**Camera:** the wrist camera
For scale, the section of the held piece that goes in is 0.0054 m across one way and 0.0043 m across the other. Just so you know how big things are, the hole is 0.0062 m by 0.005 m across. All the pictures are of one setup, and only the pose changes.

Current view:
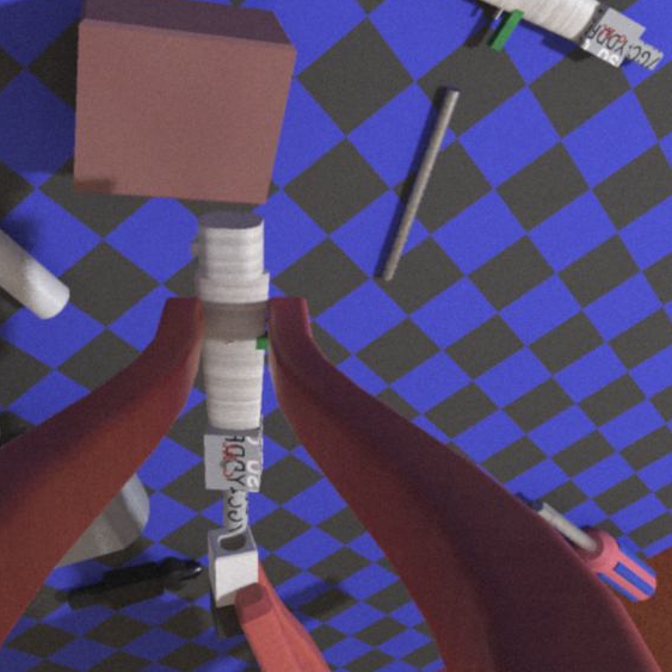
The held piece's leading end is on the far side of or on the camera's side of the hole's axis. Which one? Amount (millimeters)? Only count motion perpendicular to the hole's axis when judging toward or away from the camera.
3.8 mm to the camera's side

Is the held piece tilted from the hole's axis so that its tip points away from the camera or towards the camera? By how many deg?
0 degrees

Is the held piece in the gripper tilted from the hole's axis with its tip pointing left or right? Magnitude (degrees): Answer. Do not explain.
0 degrees

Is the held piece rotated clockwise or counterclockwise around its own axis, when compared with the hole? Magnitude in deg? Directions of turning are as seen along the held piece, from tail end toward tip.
20 degrees clockwise

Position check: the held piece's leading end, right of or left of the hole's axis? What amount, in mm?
0.8 mm right
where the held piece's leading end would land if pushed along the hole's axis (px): (236, 552)

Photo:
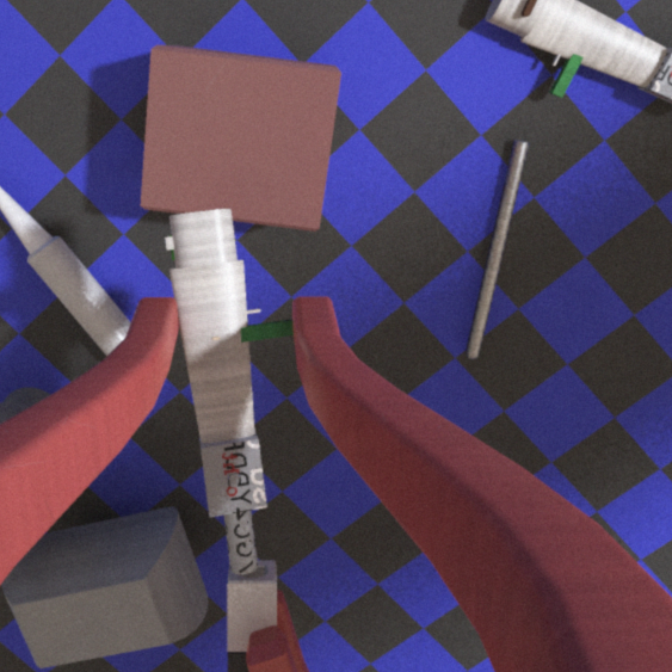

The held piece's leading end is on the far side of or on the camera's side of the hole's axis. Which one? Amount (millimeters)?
3.8 mm to the camera's side

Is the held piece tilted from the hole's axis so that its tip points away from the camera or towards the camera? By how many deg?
0 degrees

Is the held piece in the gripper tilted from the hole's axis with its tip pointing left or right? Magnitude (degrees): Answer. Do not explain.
7 degrees right

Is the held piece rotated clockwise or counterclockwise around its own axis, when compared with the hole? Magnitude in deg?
7 degrees counterclockwise

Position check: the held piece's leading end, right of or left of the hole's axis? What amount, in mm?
1.6 mm left
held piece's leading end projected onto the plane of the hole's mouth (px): (244, 579)

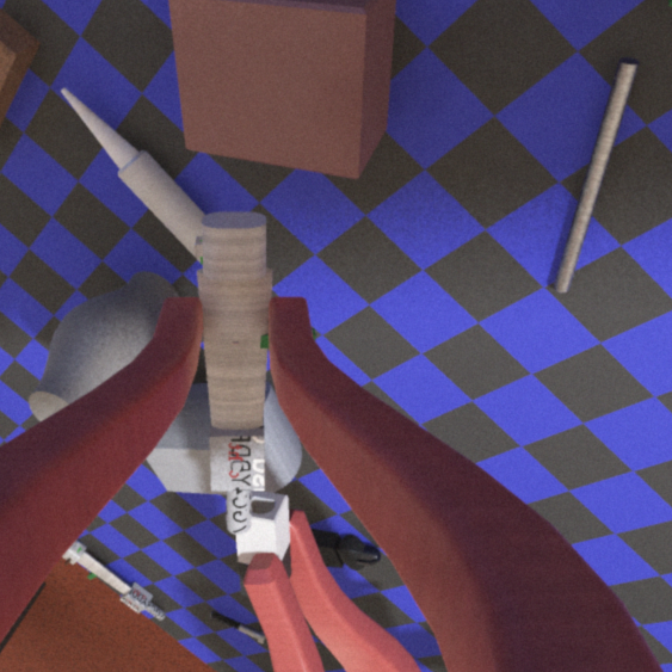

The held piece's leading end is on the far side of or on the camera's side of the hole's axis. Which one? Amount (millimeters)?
7.9 mm to the camera's side

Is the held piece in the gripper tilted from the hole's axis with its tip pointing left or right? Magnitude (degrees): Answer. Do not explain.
3 degrees left

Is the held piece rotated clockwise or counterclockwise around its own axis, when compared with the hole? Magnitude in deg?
20 degrees counterclockwise

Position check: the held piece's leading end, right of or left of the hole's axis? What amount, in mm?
5.4 mm left
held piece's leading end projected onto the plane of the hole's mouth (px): (239, 530)

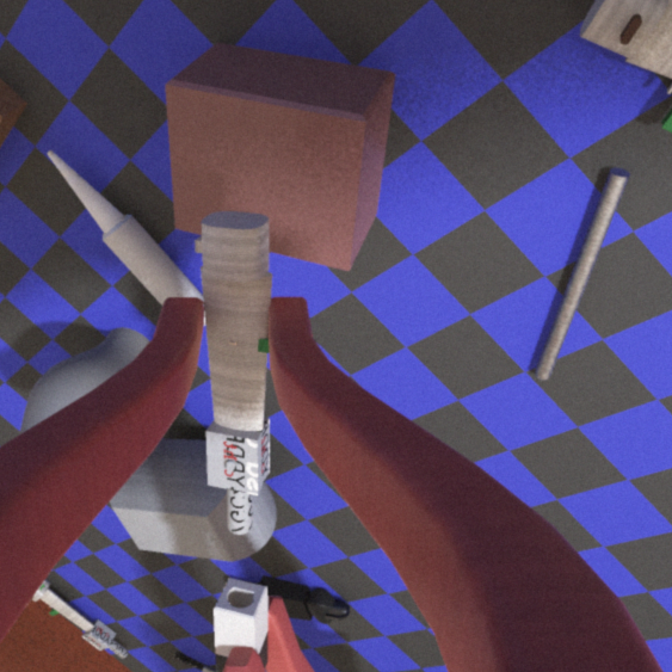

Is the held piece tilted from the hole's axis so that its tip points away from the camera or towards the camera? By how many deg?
0 degrees

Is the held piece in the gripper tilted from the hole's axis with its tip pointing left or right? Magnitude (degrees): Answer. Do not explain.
0 degrees

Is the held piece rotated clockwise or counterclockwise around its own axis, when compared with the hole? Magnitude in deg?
0 degrees

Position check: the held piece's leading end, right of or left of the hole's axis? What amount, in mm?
0.1 mm right
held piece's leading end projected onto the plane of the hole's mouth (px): (241, 596)
